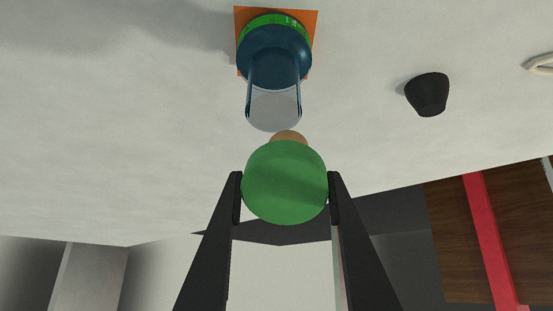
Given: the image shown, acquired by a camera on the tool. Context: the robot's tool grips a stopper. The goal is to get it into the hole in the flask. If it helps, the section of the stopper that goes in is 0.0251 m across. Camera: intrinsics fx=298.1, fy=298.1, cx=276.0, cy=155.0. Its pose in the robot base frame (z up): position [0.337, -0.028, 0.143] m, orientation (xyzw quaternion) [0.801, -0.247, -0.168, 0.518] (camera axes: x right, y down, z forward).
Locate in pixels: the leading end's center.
[288, 148]
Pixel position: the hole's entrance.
[273, 113]
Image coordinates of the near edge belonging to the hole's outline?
[272, 93]
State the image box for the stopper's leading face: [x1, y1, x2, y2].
[267, 129, 308, 165]
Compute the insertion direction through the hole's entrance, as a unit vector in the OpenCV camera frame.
[0.00, -0.79, 0.62]
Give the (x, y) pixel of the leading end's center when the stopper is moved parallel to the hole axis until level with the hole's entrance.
[287, 127]
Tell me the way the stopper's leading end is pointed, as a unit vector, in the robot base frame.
[-0.27, -0.51, -0.82]
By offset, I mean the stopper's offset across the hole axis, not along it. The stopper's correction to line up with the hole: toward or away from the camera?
Toward
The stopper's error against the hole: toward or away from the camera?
Away
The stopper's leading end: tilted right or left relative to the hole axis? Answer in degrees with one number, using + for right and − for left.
4
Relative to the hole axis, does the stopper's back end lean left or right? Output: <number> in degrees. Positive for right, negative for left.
-4
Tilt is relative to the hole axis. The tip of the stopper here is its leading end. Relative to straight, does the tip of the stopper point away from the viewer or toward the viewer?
away
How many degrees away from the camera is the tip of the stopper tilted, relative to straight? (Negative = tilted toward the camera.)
21°
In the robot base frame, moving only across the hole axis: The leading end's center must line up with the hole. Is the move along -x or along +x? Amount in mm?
0.3 mm -x
